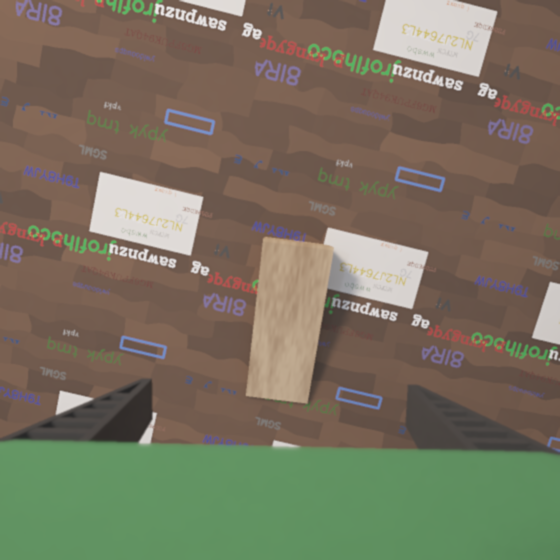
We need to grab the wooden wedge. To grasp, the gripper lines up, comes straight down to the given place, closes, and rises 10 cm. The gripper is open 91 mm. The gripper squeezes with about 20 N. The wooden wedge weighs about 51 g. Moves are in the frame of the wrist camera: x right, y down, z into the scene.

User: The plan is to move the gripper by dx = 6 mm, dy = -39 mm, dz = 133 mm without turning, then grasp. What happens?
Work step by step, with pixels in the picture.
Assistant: Open fingertips: [221, 286] and [357, 289]
Their height above the table: 14 mm
Way in: clear.
The fingers overlap it by 12 mm from their tips.
Width at the pads: 45 mm
Once gripped, the pads press on it about 5° from head-on.
Weight: about 51 g
Center of mass: [289, 302], 11 mm horizontally from the middle of where it's gripped
The pads can hold that.
Answer: It's held firmly, and lifts cleanly.

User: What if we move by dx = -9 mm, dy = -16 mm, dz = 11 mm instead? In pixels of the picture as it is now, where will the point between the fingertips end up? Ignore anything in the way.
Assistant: [255, 352]

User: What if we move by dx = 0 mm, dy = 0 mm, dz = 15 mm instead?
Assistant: [279, 391]
